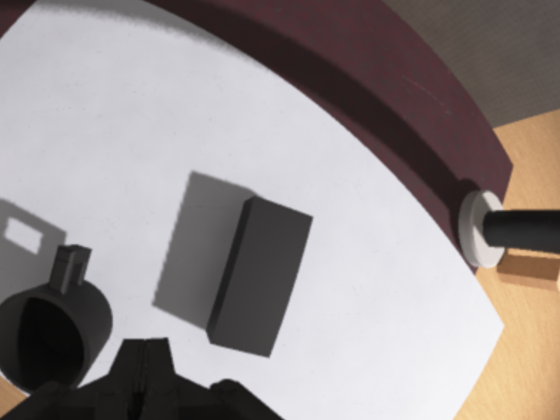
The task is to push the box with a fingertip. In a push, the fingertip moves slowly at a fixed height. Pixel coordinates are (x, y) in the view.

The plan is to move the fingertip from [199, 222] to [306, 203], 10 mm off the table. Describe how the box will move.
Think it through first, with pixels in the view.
In the view, it goes mostly right.
The center of mass is at [258, 277].
The push's line passes above the center of mass.
Pushing right, above the center of mass, turns it clockwise.
Answer: It slides, and turns clockwise by about 45° (seen from above).
